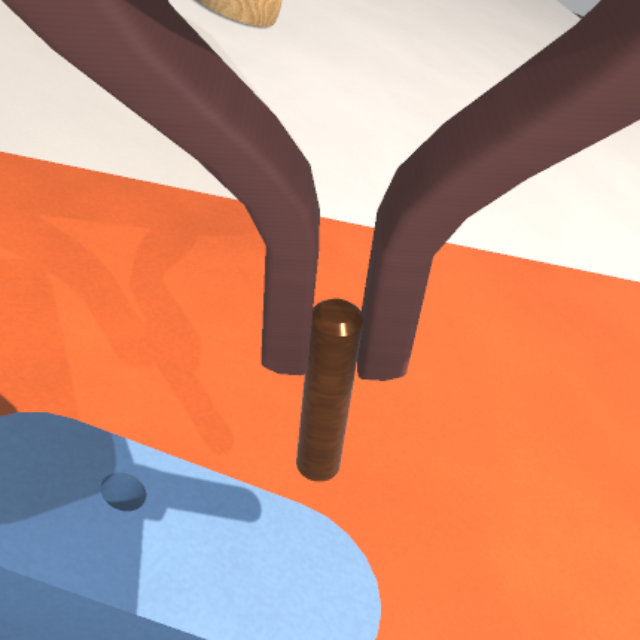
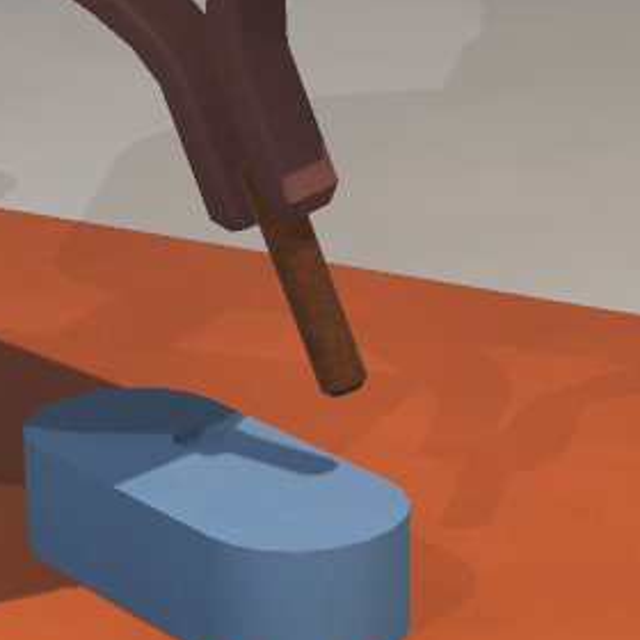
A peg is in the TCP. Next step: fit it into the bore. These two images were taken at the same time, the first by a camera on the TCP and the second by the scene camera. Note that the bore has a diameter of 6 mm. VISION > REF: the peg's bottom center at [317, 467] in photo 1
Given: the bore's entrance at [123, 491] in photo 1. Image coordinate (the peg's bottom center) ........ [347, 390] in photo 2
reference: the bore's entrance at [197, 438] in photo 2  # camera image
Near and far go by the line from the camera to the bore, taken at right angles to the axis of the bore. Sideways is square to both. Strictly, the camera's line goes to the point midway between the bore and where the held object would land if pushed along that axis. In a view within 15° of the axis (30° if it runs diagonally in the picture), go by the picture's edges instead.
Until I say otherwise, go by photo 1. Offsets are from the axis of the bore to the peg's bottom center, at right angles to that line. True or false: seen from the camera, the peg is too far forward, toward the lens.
False
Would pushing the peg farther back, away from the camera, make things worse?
Yes
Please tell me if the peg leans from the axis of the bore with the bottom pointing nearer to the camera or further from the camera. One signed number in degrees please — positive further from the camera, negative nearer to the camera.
14
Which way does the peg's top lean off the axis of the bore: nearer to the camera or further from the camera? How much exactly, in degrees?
Nearer, 14°
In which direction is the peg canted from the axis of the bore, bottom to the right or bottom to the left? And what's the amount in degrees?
Right, 16°
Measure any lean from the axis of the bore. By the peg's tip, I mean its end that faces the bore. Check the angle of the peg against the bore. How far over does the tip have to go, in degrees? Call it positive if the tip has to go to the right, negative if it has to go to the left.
-16°
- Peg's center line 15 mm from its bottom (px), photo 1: [327, 390]
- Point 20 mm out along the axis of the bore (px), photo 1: [173, 381]
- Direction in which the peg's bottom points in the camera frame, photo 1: [-0.01, 0.72, 0.69]
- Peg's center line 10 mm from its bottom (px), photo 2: [316, 307]
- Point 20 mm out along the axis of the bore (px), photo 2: [193, 274]
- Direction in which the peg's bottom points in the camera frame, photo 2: [0.33, 0.93, 0.16]
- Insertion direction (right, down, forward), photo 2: [-0.01, 0.95, 0.30]
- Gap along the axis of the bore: 10.8 mm
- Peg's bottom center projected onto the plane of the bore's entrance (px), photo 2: [348, 480]
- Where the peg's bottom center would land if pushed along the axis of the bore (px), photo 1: [284, 518]
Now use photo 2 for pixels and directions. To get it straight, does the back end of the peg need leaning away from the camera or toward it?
Toward the camera
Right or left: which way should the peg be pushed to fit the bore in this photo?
It should be pushed to the left.
